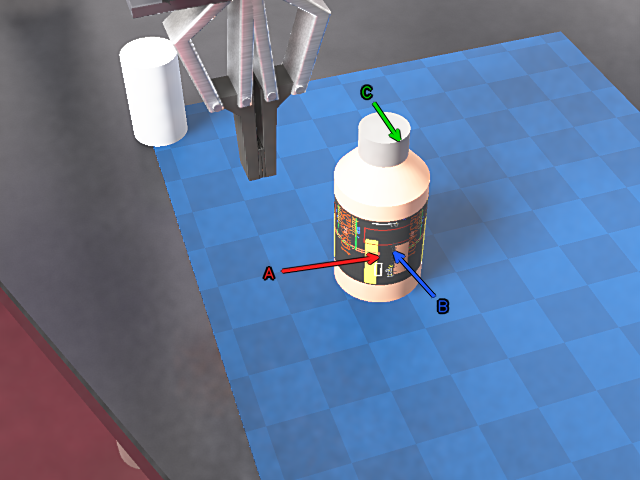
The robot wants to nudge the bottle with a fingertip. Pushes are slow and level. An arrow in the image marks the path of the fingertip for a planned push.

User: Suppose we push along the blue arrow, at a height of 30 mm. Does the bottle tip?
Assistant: No.
